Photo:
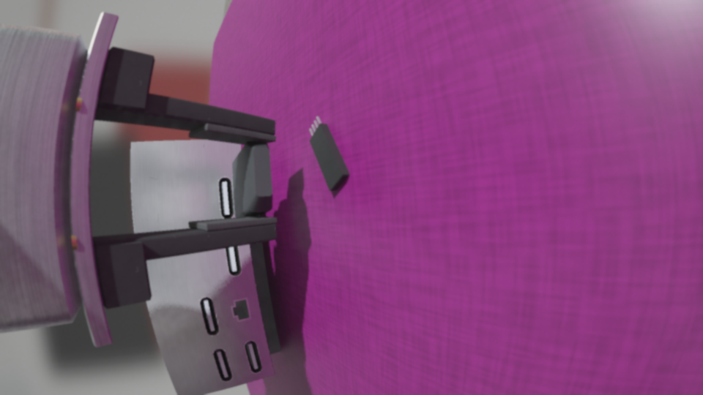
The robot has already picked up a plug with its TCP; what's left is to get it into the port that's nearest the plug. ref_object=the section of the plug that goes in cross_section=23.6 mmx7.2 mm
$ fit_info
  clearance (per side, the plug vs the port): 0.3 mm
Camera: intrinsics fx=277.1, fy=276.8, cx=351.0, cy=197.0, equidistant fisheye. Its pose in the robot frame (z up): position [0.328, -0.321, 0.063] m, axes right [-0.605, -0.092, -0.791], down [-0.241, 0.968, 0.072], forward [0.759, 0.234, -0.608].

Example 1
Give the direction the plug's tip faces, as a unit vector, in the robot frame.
[0.91, 0.42, -0.02]

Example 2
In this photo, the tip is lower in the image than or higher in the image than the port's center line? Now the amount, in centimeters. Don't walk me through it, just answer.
0.08 cm higher

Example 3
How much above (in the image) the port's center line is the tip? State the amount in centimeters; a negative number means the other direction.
0.08

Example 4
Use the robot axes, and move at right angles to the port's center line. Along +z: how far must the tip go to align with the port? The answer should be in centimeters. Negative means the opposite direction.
0.25

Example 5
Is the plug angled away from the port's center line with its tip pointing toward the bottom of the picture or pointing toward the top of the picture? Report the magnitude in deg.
6 deg down

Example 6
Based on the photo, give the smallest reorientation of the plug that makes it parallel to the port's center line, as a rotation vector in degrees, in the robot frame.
[0, -1, -6]

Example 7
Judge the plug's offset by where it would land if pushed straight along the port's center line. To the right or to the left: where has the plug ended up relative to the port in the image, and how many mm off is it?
To the right, 2.4 mm

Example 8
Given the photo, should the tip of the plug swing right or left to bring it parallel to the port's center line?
Left

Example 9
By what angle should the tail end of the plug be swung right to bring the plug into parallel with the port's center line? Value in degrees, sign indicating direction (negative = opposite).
2

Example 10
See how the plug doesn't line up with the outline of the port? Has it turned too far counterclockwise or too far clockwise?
clockwise
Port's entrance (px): [226, 198]
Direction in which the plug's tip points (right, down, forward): [-0.57, 0.18, 0.80]
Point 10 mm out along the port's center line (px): [229, 196]
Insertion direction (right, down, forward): [-0.60, 0.08, 0.79]

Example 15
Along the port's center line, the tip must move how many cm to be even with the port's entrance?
Can't tell exactly when looking along the axis: about 1.50 to 3.20 cm. A side view would settle it.
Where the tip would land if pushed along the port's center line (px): [230, 196]
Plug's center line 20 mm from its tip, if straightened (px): [249, 188]
